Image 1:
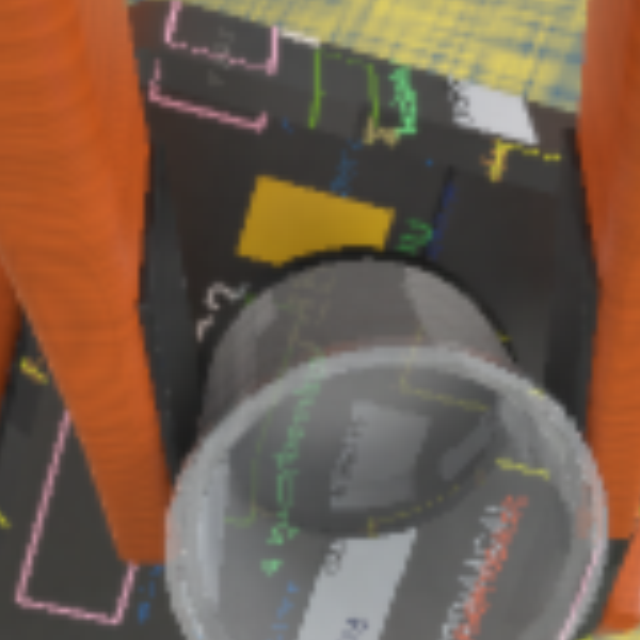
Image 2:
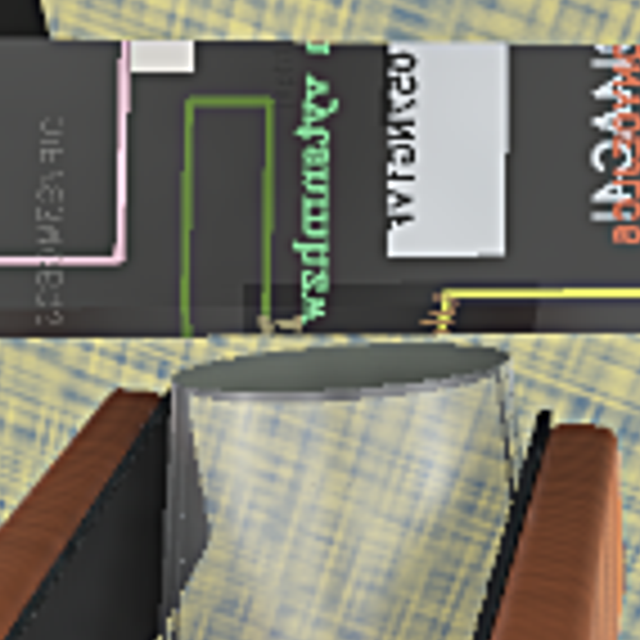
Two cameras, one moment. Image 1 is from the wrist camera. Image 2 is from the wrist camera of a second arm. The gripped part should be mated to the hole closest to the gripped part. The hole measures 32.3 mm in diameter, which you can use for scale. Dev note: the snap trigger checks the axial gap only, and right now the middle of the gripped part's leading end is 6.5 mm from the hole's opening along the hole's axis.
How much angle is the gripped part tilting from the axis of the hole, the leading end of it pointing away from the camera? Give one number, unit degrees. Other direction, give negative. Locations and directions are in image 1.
3
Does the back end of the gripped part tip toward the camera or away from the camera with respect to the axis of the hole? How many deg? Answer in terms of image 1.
Toward, 3 degrees
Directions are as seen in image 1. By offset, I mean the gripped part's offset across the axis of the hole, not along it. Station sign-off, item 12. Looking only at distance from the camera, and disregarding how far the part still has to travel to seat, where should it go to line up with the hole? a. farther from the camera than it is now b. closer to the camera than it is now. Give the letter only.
a
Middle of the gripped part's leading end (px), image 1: x=358, y=402
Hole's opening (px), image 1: x=356, y=397
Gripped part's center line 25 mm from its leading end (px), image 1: x=387, y=531
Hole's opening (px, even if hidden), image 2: x=353, y=282
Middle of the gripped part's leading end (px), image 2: x=343, y=365
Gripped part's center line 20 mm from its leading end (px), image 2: x=352, y=609
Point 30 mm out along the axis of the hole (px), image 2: x=348, y=634
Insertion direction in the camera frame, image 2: [0.01, -1.00, 0.06]
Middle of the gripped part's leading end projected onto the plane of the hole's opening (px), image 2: x=344, y=287
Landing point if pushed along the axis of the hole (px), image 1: x=356, y=371
